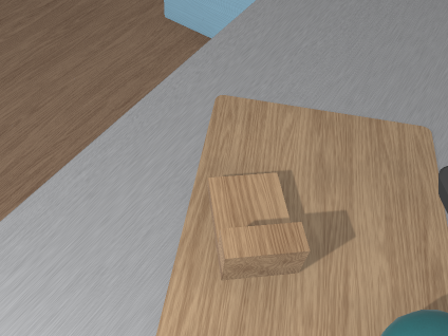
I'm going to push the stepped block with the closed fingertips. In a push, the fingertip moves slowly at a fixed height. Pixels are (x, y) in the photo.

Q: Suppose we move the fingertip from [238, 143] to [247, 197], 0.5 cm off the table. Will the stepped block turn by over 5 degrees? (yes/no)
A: no
